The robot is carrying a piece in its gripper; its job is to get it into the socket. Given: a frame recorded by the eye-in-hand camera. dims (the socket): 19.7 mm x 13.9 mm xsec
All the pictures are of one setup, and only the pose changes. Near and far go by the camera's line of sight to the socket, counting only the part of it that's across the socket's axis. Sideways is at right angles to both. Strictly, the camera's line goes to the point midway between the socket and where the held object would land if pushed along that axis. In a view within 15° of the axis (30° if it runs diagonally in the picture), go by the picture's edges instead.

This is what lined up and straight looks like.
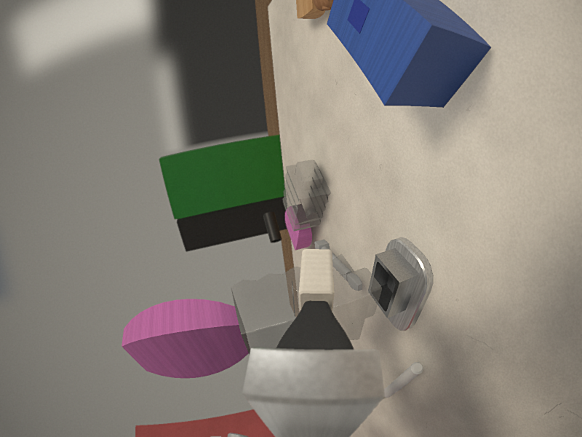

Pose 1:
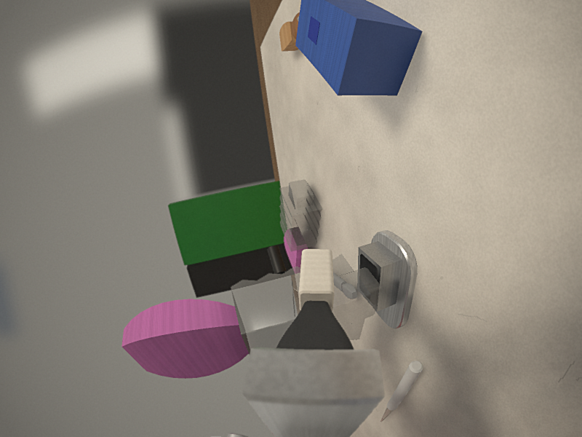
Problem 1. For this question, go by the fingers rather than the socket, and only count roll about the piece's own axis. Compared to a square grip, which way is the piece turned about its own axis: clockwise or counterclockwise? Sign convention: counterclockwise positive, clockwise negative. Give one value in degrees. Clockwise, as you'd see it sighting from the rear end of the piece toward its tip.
0
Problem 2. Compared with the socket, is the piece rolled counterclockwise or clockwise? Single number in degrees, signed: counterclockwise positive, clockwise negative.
-11
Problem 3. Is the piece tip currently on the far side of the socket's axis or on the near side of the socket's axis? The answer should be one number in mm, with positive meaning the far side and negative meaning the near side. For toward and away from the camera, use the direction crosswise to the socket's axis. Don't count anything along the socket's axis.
-1.6
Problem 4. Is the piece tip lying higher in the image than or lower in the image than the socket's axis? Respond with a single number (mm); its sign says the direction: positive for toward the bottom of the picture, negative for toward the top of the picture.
+5.2
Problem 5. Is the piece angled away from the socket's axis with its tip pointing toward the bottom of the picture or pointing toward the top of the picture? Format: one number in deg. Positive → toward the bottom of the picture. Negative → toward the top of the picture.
0
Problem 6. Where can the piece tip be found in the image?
(370, 291)
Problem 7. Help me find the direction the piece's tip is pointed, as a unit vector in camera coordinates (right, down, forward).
[0.94, -0.21, 0.25]
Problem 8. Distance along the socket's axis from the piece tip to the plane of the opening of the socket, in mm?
1.3 mm

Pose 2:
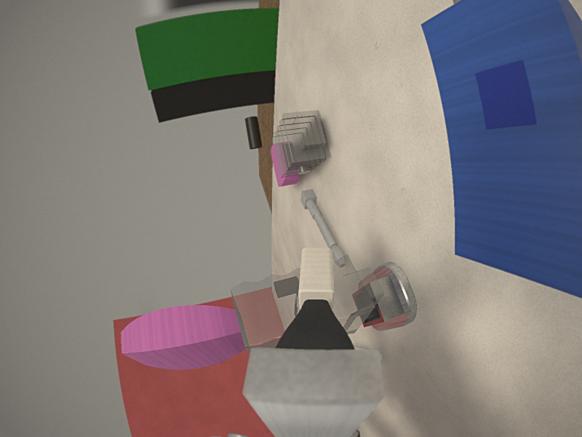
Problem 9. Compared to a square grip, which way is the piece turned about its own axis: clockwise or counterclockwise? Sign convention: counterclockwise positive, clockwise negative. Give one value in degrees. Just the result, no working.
-15
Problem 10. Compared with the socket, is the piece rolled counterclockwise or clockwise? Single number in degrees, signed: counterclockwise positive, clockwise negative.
+14
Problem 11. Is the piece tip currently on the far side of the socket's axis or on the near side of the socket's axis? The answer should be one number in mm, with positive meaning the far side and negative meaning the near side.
-10.4
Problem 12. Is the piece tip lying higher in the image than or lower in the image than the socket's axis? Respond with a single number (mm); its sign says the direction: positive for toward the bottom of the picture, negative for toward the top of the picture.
-6.2
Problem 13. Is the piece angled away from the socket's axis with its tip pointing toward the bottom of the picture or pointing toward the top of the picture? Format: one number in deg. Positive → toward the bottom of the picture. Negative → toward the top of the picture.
0
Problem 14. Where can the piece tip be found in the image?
(371, 290)
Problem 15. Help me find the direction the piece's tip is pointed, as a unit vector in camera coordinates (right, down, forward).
[0.94, -0.21, 0.25]
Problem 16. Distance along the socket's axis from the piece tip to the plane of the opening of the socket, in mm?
0.1 mm

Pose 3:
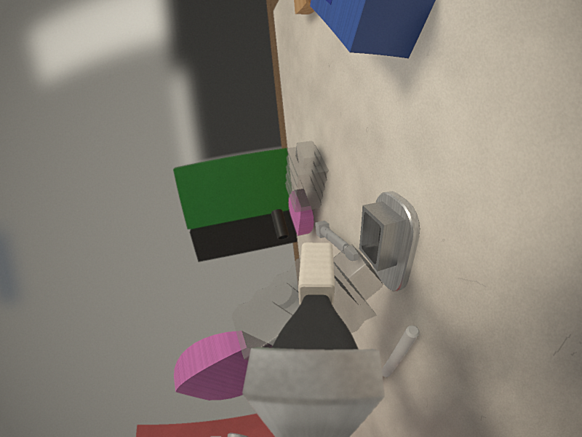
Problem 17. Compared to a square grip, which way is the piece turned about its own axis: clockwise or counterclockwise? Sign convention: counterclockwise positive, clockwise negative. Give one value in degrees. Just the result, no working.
+2
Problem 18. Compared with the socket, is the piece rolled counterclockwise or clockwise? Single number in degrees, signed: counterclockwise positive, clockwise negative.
-4
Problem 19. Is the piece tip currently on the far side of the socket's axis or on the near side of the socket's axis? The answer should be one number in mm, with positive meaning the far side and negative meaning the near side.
-10.9
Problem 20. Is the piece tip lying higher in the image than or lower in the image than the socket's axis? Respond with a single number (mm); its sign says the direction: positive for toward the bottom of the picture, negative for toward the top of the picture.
+10.0
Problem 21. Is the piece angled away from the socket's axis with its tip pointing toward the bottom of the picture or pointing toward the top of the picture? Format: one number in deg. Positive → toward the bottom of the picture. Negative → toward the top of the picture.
-25
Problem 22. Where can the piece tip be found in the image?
(368, 265)
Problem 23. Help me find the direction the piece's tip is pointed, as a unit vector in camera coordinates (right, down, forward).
[0.77, -0.63, -0.03]
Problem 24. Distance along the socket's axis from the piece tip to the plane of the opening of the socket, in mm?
9.1 mm

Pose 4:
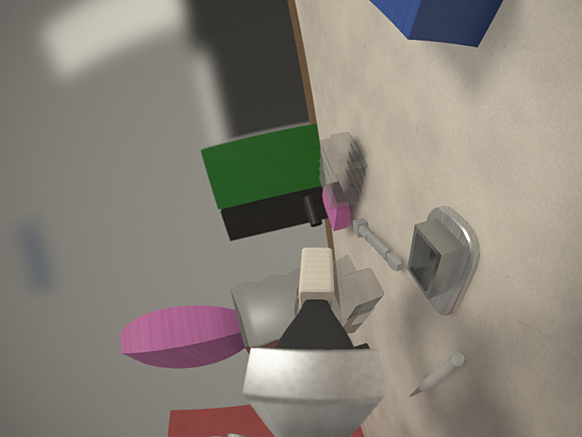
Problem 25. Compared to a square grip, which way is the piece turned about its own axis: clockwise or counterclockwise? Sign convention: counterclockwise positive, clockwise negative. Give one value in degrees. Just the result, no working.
-16
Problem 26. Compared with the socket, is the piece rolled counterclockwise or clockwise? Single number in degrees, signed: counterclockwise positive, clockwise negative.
-16
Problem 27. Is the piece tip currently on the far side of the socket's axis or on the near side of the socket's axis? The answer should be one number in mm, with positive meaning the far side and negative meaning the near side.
+17.6
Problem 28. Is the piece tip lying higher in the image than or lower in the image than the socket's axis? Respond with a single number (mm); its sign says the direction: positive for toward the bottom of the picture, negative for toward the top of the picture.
+3.7
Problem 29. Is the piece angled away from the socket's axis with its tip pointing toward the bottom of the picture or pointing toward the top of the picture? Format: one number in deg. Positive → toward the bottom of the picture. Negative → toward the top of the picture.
-3
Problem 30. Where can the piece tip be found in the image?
(371, 289)
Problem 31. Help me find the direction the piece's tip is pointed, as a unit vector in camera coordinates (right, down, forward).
[0.94, -0.21, 0.25]
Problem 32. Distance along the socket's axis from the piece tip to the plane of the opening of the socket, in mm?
16.7 mm

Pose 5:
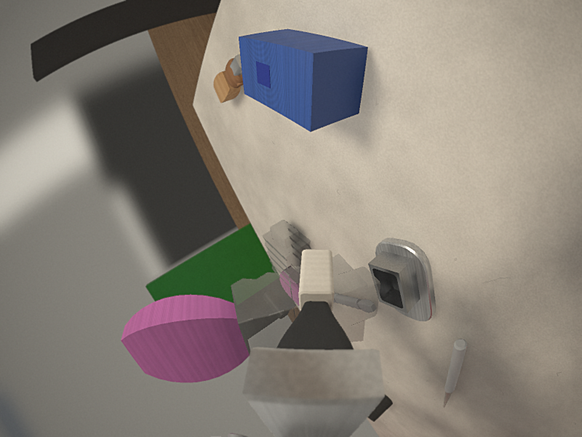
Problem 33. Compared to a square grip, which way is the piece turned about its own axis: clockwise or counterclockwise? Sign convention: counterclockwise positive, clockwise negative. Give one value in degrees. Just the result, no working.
+11
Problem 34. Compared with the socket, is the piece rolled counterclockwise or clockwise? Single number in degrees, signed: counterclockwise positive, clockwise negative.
-11
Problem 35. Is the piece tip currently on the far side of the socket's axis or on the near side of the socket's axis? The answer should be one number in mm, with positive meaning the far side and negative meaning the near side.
-3.8
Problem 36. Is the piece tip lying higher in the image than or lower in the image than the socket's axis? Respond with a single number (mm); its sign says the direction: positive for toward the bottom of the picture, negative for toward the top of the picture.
-4.4
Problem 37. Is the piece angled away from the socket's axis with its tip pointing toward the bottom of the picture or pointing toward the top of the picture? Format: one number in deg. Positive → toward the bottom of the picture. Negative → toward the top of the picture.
+20
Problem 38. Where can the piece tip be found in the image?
(370, 291)
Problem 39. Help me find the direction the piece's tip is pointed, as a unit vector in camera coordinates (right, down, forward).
[0.94, -0.21, 0.25]
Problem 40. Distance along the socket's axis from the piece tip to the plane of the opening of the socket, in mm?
8.9 mm
